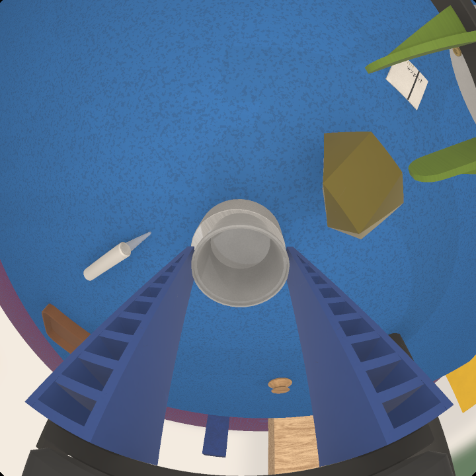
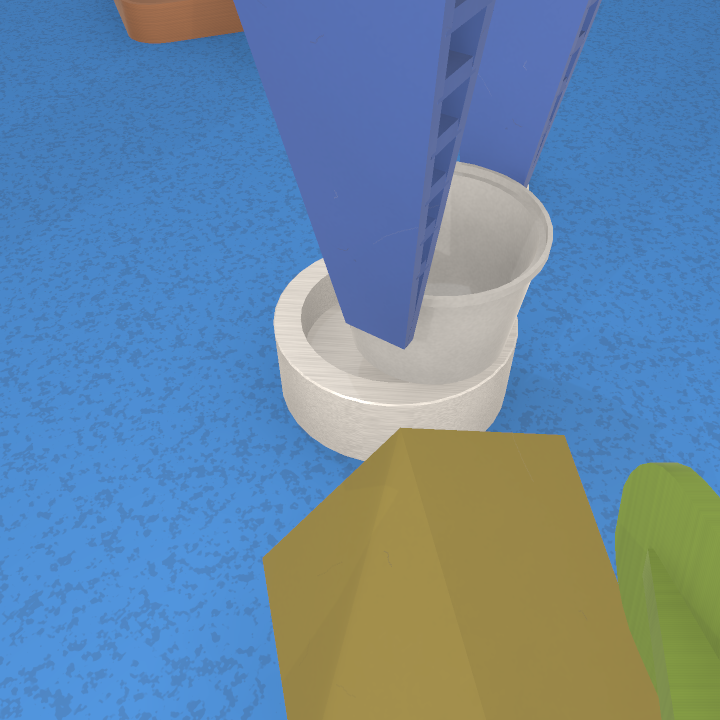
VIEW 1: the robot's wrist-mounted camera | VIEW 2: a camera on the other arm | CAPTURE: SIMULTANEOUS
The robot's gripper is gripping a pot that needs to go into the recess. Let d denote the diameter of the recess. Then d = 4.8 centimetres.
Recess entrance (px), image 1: [237, 255]
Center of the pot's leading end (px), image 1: [240, 242]
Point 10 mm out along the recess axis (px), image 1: [236, 264]
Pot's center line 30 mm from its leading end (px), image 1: [240, 270]
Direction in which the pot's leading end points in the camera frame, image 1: [0.01, -0.42, 0.91]
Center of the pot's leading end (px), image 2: [428, 324]
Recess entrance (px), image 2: [395, 313]
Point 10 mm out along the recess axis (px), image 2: [396, 282]
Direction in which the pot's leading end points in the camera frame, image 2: [0.01, 0.66, 0.75]
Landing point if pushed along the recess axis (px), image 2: [427, 332]
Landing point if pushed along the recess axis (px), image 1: [240, 241]
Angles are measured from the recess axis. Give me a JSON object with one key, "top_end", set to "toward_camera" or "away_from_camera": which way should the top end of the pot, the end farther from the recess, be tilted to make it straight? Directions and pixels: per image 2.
{"top_end": "away_from_camera"}
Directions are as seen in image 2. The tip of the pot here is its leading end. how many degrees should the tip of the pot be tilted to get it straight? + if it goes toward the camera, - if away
+3°
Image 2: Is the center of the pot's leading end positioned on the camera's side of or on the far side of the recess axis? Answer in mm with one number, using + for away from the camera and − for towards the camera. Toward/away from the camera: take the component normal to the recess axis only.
-6.4
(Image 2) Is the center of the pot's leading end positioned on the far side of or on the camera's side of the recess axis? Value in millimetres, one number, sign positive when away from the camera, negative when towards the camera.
-6.4
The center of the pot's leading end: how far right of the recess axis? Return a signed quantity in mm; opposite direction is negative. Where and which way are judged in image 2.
8.4
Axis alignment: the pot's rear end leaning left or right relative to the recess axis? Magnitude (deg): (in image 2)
0°
